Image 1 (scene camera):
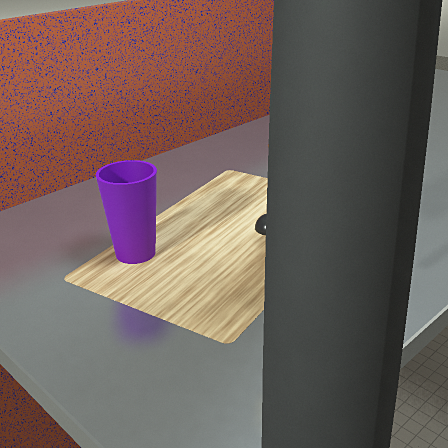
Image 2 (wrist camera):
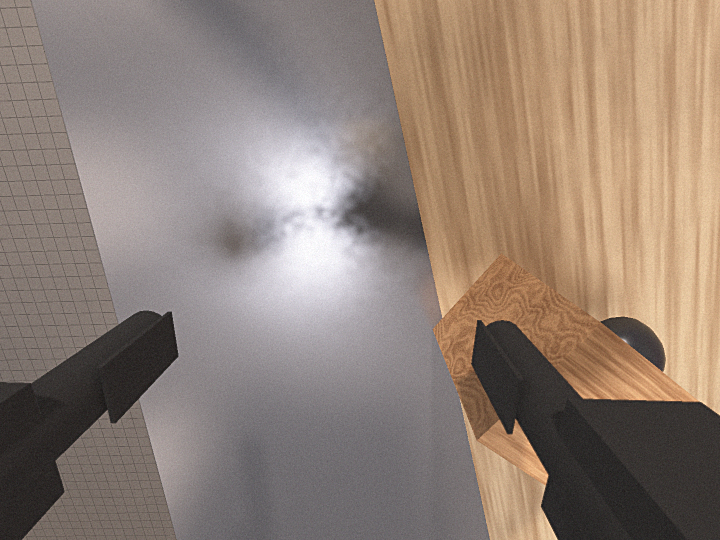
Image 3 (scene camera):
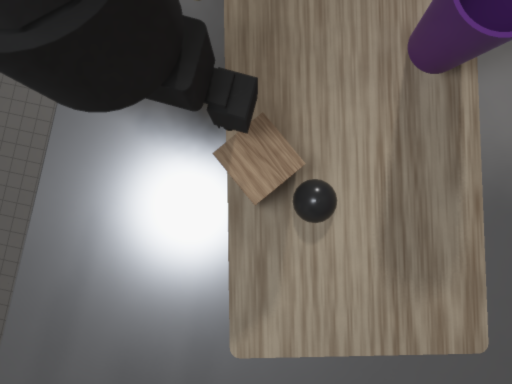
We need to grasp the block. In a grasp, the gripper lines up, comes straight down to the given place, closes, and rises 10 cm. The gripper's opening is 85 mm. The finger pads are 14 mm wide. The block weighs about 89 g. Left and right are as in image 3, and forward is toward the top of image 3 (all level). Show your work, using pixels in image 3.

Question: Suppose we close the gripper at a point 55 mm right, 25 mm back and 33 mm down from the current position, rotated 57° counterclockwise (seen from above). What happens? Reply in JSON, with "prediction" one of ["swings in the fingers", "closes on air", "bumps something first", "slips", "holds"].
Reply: Open fingertips: (201, 179) and (281, 109)
Their height above the table: 27 mm
Way in: clear.
The fingers overlap it by 41 mm from their tips.
Width at the pads: 46 mm
Once gripped, the pads press on it head-on.
Weight: about 89 g
Center of mass: (258, 163), 22 mm horizontally from the middle of where it's gripped
The pads can hold that.
Answer: {"prediction": "holds"}
